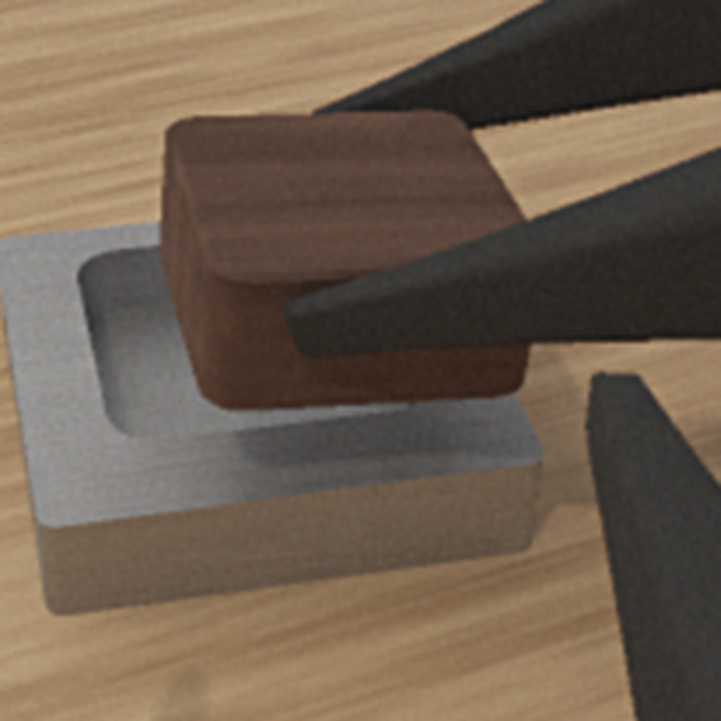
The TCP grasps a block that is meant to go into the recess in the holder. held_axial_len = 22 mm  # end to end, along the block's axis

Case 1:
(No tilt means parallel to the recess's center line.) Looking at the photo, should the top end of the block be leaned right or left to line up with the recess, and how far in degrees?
Left, 4°
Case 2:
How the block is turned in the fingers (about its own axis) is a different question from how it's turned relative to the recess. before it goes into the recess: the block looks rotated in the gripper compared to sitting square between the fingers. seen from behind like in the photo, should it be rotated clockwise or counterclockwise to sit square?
clockwise
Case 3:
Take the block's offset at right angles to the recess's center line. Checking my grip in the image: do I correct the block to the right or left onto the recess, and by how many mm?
Left, 13.3 mm
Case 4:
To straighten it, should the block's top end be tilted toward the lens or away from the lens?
Toward the lens, 4 degrees.
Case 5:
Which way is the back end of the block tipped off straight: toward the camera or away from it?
The back end is tipped away from the camera.
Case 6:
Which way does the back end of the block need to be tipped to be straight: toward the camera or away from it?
The back end needs to be tipped toward the camera.
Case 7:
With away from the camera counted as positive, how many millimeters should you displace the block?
19.2 mm
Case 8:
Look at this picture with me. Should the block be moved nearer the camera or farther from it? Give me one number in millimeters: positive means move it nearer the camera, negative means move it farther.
-19.2 mm
